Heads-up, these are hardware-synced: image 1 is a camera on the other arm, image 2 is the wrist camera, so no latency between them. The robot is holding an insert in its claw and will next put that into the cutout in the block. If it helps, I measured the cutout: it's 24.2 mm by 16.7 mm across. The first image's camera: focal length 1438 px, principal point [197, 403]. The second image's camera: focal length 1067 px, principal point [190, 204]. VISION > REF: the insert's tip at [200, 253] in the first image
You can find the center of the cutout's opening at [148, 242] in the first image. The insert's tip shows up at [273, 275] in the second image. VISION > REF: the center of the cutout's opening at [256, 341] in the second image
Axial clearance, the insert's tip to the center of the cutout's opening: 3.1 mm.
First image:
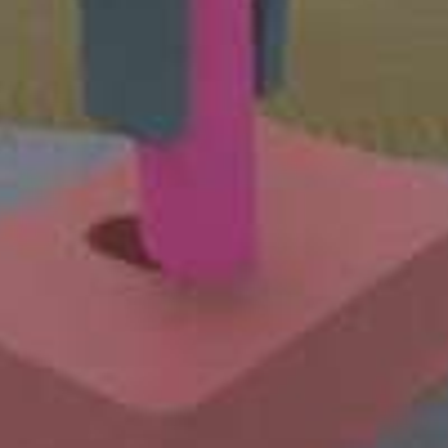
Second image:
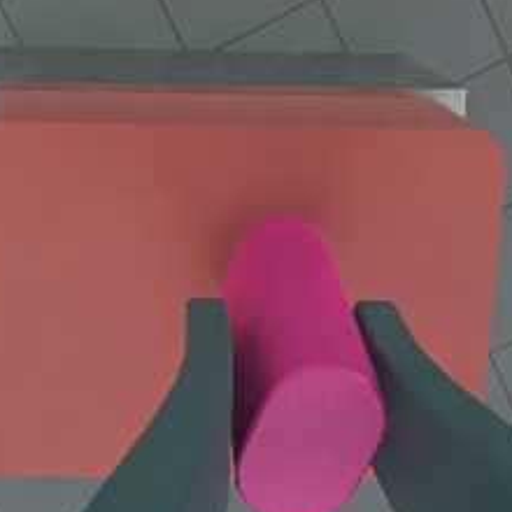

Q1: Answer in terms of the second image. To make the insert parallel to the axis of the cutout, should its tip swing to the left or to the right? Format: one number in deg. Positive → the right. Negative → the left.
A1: -1
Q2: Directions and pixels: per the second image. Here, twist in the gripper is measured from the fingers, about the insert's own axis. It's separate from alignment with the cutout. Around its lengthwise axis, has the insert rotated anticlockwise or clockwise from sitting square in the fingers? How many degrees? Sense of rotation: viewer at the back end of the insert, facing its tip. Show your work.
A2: Across its tip, its midline runs from [232, 260] to [313, 290]
Square in the fingers, that would run from [229, 274] to [316, 276]
So it's rolled about 21° clockwise
Answer: clockwise, 21°
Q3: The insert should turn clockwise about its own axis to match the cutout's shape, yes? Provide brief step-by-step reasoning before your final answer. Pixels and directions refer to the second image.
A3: Across its tip, its midline runs from [232, 260] to [313, 290]
Matched to the cutout, that would run from [229, 274] to [316, 276]
So it's rolled about 21° clockwise
Answer: no
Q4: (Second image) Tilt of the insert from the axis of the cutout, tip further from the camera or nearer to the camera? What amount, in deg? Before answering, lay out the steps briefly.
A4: If it were straight, the insert would be seen about 19° from end-on
It's seen about 24° from end-on
Its back end leans 24 - 19 = 5° further from the camera, so its tip points nearer to the camera
Answer: nearer, 5°
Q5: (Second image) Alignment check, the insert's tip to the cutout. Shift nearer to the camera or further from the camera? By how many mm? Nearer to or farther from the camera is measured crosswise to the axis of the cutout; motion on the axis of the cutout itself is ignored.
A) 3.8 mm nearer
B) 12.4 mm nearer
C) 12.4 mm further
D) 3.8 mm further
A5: C
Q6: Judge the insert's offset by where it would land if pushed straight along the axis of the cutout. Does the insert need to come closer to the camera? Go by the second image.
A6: No.
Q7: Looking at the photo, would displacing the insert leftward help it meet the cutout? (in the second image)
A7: Yes
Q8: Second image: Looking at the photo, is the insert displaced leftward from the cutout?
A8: No
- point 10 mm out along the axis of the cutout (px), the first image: [148, 190]
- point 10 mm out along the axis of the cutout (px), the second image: [261, 364]
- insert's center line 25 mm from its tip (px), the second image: [287, 343]
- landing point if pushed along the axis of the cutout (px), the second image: [271, 269]
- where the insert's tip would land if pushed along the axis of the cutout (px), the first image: [200, 270]
